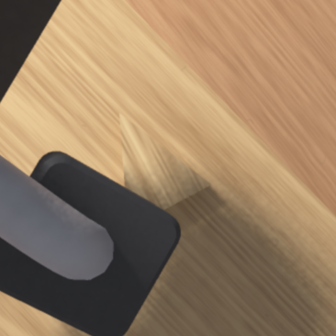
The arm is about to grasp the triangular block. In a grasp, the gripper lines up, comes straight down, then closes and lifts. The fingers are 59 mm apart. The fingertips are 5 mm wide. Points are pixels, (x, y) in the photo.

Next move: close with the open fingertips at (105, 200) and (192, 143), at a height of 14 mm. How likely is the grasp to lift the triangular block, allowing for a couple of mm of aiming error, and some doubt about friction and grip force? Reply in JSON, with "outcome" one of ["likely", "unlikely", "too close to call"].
{"outcome": "too close to call"}
